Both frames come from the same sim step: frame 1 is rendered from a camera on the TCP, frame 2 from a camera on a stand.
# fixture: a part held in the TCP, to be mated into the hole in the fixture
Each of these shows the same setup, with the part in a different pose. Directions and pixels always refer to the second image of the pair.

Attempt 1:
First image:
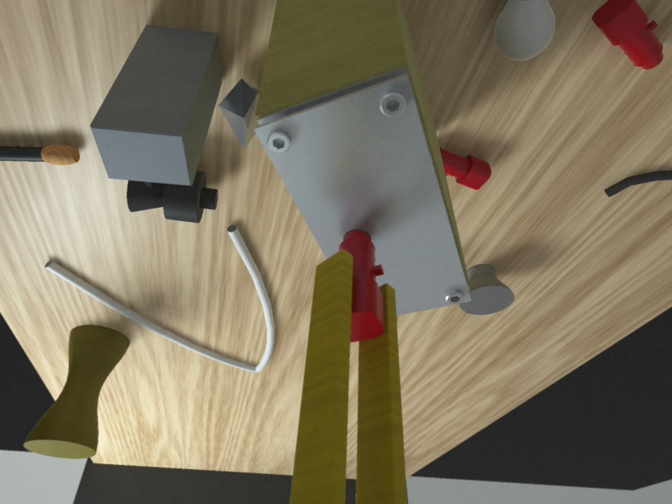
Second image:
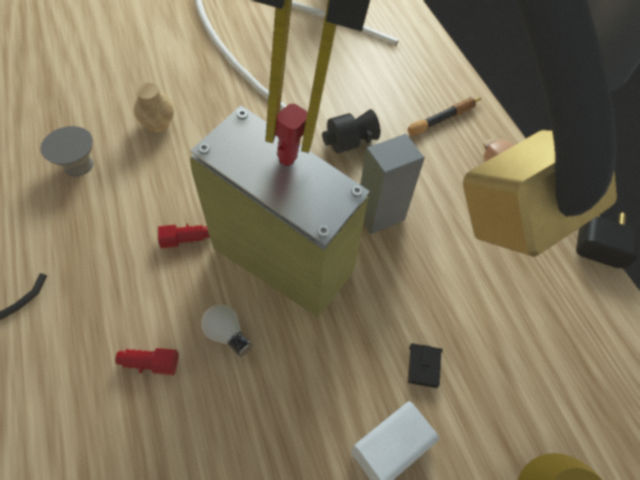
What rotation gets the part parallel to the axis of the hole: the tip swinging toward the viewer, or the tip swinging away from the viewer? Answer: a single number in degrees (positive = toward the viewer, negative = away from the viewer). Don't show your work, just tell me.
0
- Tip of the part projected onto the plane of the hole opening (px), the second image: (286, 159)

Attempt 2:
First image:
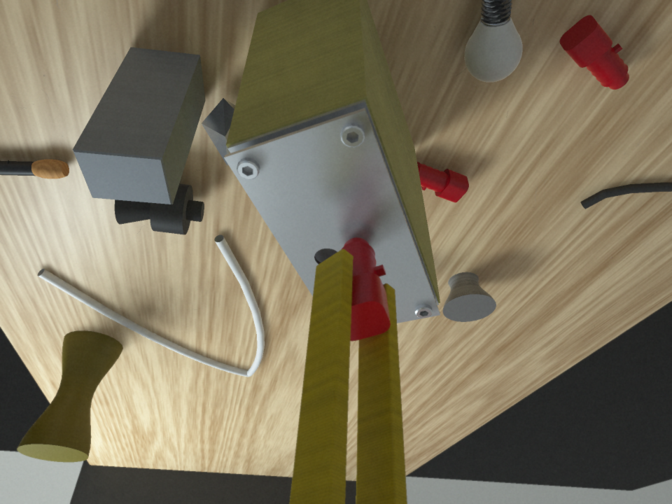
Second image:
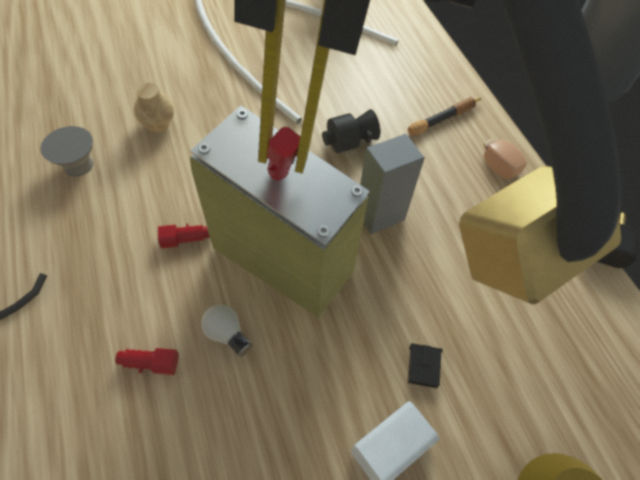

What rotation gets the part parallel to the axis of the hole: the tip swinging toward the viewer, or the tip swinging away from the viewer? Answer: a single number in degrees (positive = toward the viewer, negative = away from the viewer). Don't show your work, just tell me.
9
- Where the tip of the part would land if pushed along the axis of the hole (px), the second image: (277, 174)

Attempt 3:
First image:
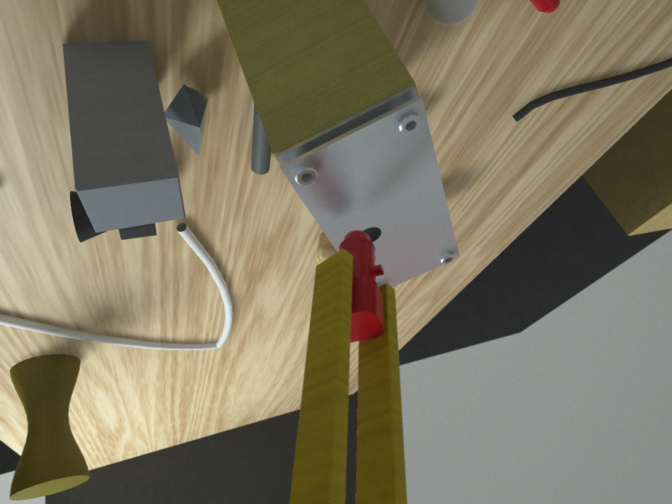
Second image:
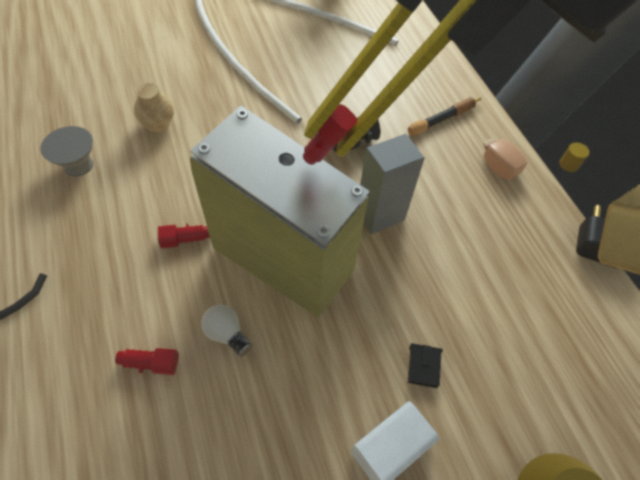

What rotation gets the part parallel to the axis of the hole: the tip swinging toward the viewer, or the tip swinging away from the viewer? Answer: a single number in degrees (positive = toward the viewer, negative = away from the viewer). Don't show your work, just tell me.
-6
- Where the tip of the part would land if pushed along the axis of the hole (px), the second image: (307, 166)

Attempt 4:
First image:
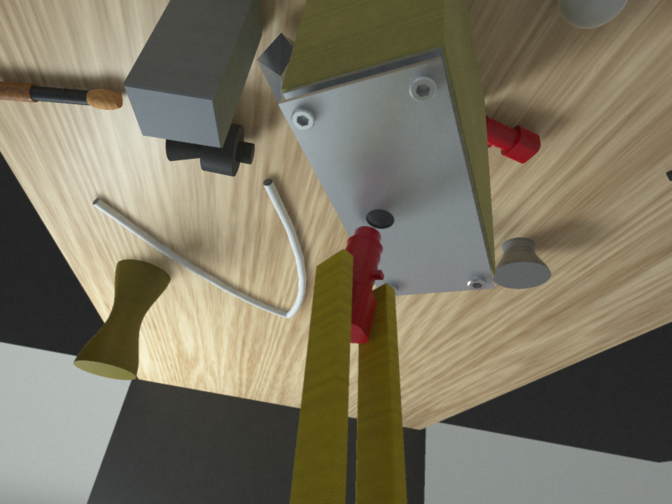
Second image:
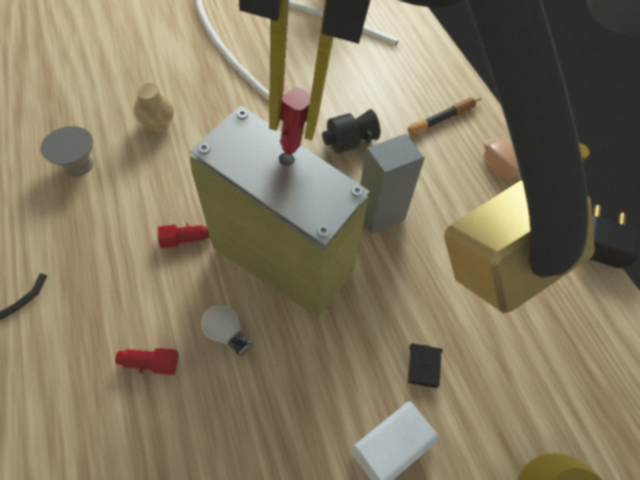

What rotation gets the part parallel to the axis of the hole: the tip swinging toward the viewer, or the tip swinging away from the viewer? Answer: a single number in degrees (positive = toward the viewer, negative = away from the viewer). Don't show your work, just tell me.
-6
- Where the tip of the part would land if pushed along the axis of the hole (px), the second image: (288, 153)

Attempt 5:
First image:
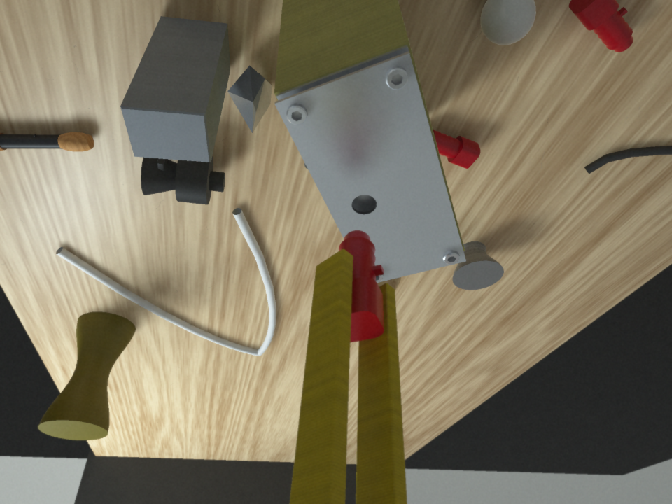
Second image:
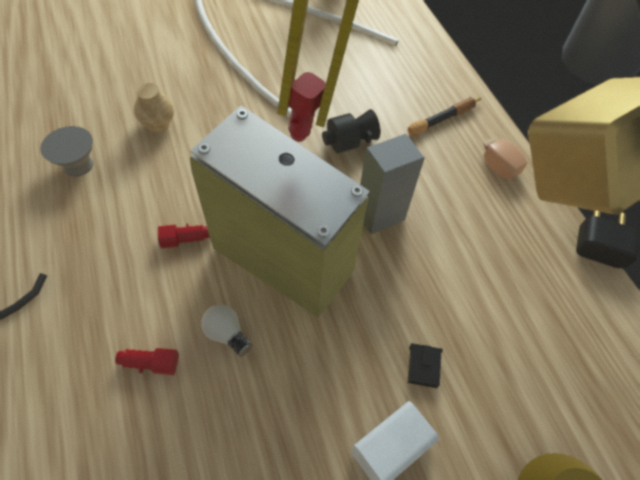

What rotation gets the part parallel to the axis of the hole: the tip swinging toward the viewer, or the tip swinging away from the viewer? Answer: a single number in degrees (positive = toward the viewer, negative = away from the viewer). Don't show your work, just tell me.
-1
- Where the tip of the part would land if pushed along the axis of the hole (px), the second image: (294, 161)

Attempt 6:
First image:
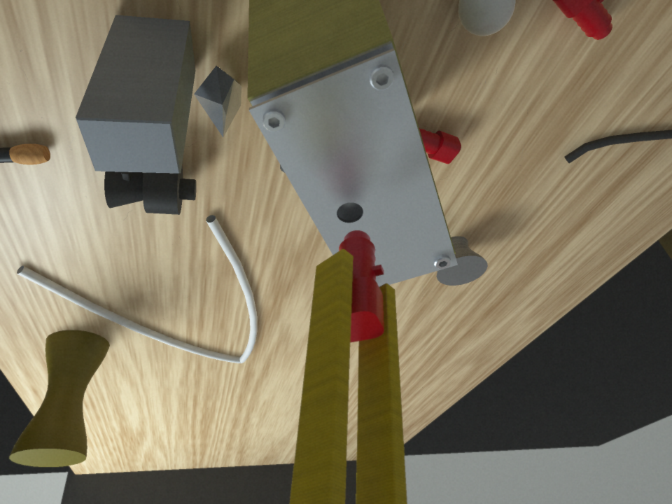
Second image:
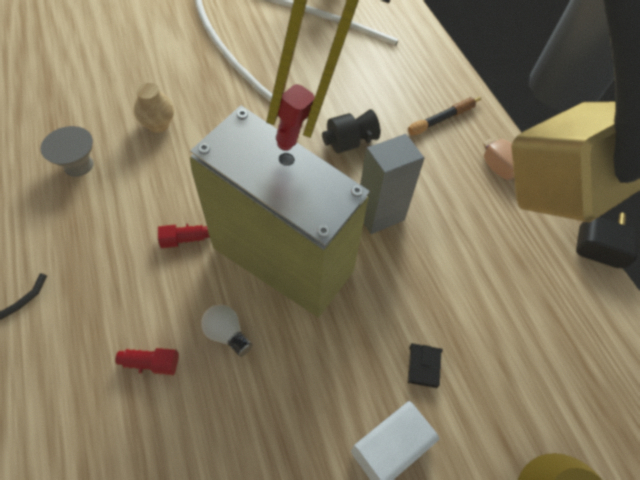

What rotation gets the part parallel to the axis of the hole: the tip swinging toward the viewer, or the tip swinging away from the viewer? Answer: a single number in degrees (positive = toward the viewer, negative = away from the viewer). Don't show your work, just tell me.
-3
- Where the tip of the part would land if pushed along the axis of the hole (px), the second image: (282, 158)
